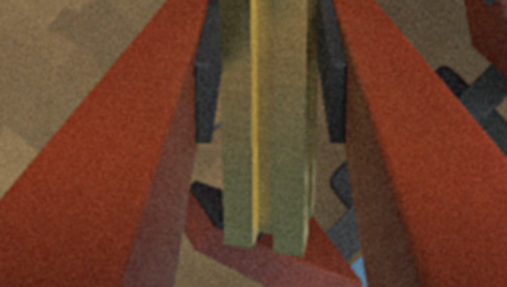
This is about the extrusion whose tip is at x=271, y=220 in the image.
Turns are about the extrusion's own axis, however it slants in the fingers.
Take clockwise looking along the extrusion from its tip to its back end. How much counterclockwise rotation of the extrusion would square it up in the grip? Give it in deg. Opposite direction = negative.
-12

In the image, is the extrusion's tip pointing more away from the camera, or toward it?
away

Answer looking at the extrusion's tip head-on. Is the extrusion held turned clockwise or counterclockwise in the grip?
counterclockwise
